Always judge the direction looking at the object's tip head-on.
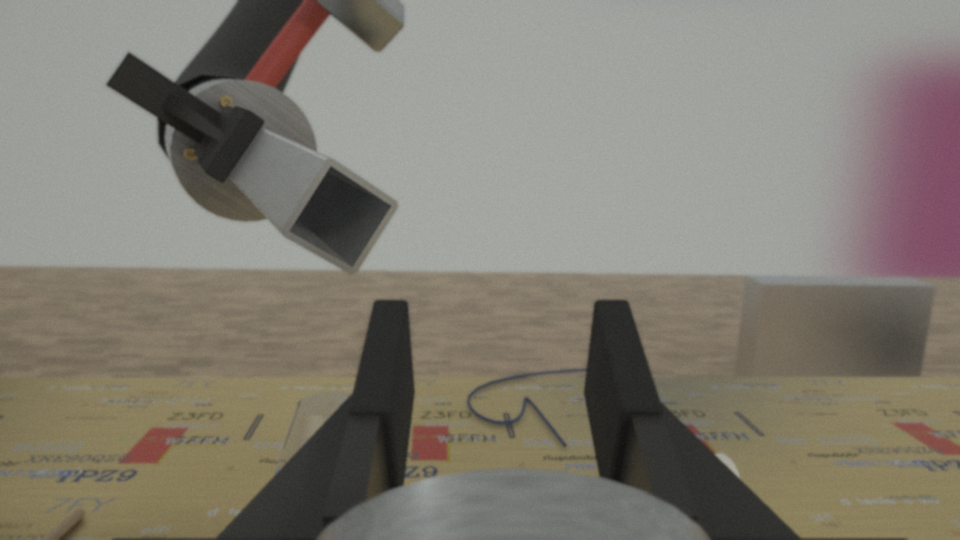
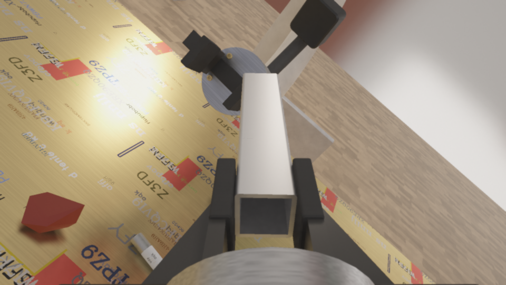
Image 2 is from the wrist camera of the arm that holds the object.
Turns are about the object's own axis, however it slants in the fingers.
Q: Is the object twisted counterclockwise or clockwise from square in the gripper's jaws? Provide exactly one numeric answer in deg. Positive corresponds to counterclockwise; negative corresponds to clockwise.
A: +1

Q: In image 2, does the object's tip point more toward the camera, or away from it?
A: Away

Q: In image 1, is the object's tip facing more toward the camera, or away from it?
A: Toward
